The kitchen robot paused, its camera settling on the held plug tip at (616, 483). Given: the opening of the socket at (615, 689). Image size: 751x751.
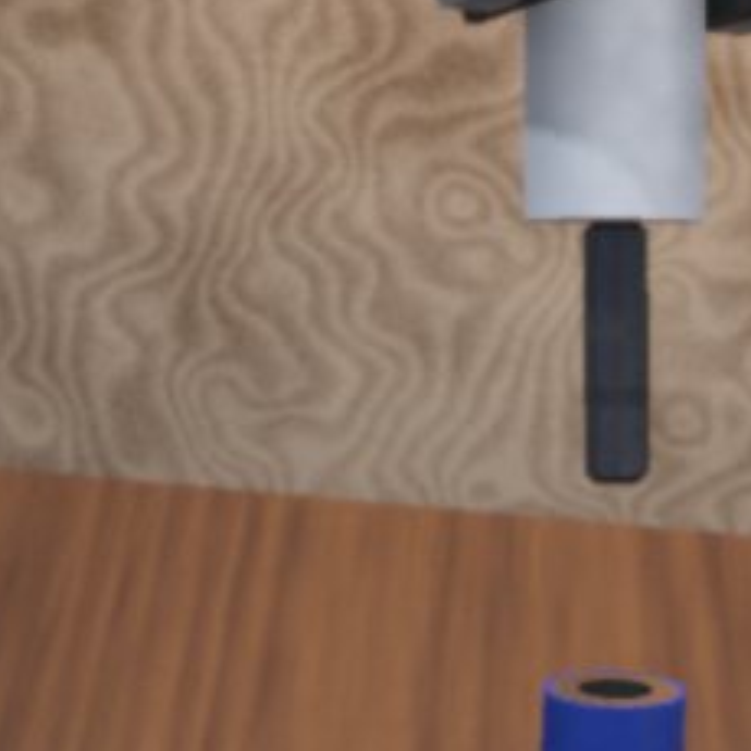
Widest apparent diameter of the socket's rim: 76 px
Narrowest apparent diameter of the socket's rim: 20 px
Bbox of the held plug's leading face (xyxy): [594, 480, 639, 485]
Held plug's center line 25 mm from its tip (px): (614, 11)
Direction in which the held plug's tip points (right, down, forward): [0.00, 1.00, 0.08]
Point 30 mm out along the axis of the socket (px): (643, 139)
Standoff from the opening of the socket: 11.7 mm
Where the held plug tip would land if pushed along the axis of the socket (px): (606, 693)

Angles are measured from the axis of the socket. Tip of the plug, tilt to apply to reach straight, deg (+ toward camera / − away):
-3.8°

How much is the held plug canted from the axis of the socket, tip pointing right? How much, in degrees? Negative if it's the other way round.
+3.1

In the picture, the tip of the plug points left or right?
right
